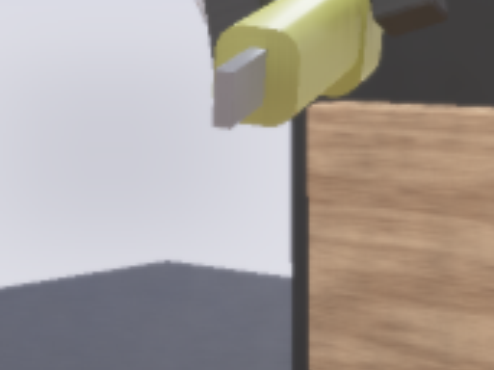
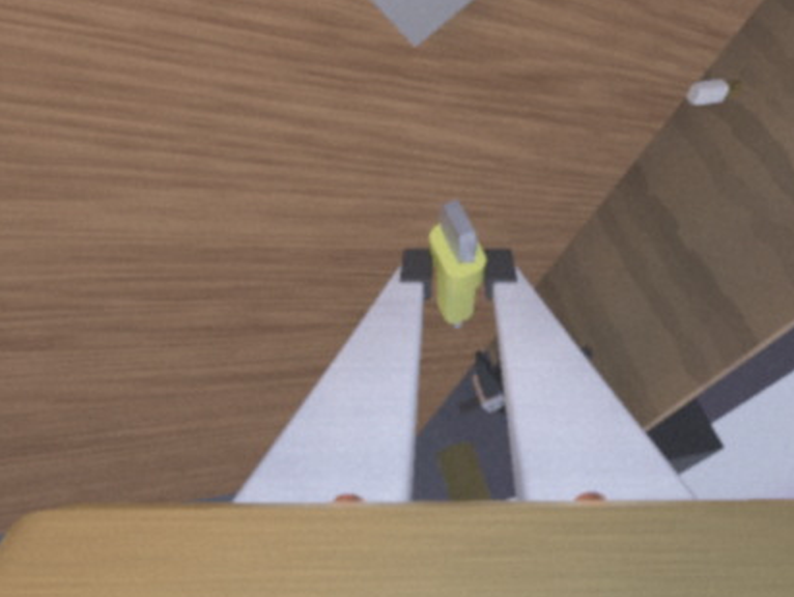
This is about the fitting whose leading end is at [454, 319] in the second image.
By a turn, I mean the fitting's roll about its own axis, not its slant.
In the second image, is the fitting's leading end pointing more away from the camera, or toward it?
away
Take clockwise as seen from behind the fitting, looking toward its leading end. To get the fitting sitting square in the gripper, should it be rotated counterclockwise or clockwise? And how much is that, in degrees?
clockwise, 24°
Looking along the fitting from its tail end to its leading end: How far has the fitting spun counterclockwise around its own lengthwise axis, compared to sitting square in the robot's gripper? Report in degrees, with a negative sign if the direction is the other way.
24
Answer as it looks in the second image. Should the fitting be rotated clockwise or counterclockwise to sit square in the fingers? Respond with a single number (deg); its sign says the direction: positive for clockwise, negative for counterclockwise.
24
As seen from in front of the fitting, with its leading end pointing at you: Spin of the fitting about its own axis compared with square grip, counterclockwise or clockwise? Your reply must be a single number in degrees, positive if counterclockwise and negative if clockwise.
-24
